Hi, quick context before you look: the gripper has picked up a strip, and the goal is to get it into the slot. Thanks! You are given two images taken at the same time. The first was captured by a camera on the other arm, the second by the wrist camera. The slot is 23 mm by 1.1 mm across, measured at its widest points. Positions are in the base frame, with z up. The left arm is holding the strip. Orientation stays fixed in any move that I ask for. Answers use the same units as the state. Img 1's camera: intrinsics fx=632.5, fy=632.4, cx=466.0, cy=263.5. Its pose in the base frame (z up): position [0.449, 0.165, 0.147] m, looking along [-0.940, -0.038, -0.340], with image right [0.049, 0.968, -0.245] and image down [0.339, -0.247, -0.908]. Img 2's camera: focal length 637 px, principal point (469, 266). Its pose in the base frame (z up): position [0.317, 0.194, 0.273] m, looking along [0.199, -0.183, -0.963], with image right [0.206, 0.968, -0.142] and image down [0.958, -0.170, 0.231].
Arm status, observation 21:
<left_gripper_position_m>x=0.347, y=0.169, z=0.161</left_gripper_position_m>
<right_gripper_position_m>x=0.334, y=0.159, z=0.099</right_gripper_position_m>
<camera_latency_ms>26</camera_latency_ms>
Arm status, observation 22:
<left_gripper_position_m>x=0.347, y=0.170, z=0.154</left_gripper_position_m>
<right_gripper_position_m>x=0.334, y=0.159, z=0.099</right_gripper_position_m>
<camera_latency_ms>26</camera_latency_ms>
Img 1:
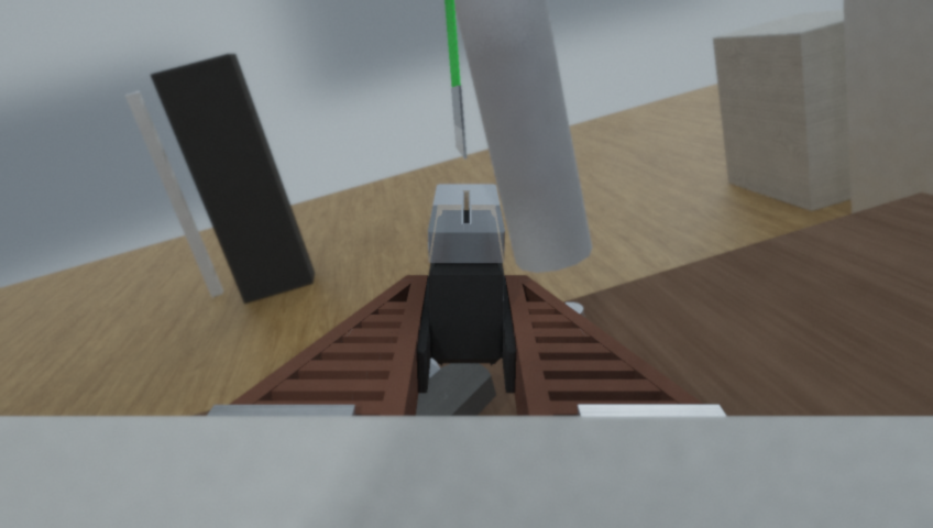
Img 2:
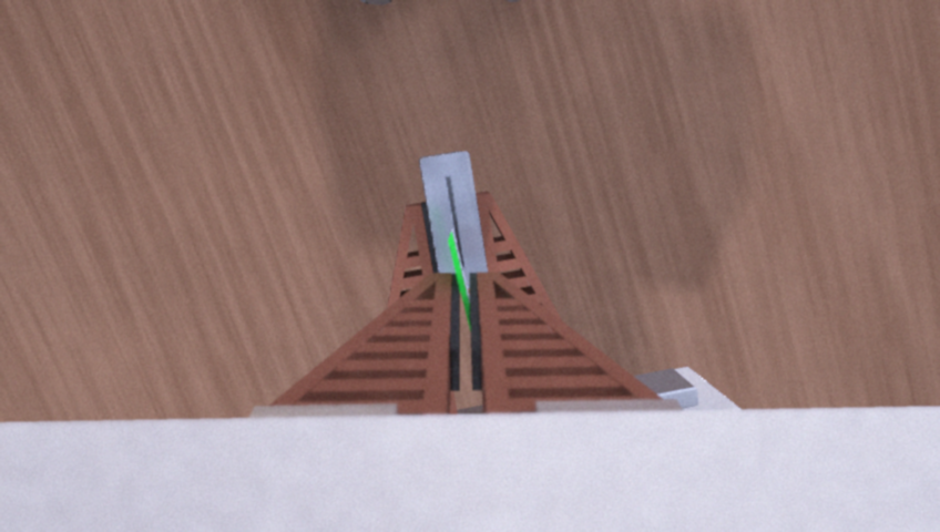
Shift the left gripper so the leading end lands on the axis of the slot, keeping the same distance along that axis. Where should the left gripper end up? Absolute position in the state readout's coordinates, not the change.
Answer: x=0.336, y=0.171, z=0.154
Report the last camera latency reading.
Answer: 26 ms
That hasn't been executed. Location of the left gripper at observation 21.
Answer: x=0.347, y=0.169, z=0.161
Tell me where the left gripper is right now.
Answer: x=0.347, y=0.170, z=0.154
